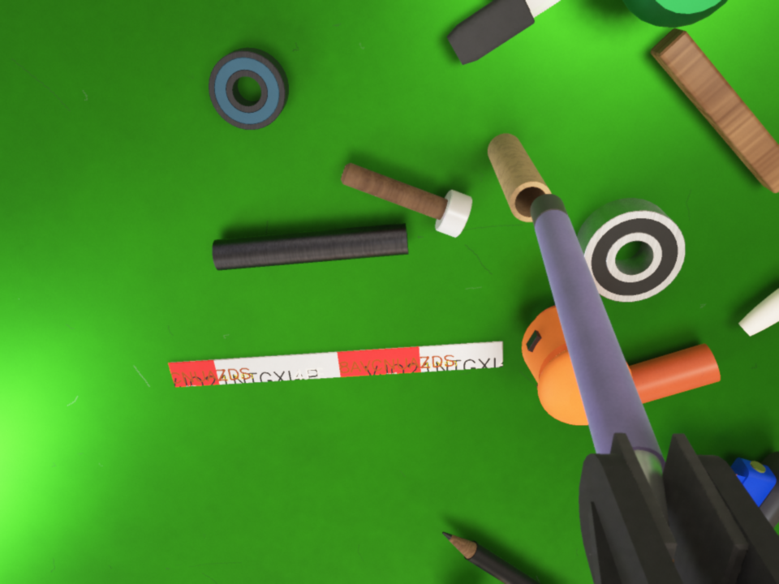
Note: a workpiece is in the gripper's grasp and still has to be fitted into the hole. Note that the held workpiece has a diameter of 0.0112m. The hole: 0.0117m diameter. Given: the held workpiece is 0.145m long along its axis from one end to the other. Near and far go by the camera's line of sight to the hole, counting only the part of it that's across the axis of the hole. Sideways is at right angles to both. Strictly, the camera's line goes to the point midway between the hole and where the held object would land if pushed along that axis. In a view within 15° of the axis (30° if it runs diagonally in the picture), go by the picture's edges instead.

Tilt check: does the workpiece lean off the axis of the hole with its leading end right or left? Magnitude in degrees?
right, 4 degrees
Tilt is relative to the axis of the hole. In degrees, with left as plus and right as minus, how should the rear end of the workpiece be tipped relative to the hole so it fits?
-4°
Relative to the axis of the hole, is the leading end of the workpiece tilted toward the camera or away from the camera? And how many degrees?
toward, 1 degree
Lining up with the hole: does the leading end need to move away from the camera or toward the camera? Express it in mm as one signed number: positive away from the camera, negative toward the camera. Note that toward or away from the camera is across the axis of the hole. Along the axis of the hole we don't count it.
2.8
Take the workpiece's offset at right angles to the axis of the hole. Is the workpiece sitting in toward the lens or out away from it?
in
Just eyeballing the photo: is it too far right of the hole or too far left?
It's too far right.
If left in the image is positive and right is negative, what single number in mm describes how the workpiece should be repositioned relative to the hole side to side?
+3.7 mm
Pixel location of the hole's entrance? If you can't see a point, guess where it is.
(531, 202)
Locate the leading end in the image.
(546, 208)
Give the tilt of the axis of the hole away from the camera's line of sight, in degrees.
22 degrees
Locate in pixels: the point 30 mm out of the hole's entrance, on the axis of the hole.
(546, 233)
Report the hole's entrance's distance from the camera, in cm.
25.1 cm
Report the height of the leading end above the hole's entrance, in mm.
18.5 mm
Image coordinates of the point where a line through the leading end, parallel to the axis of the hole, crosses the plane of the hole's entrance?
(536, 190)
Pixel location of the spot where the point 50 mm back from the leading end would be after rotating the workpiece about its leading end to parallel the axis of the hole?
(582, 271)
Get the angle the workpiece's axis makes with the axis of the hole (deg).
4 degrees
